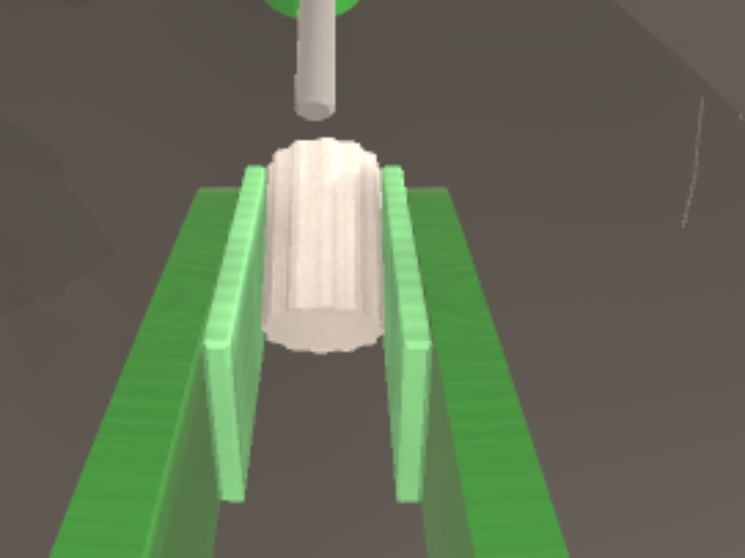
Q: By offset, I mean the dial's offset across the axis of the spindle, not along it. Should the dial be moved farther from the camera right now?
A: No
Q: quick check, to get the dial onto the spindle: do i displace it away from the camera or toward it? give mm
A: toward the camera, 3.1 mm
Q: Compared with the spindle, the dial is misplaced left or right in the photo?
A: Right
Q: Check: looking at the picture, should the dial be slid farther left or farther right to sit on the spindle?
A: Farther left
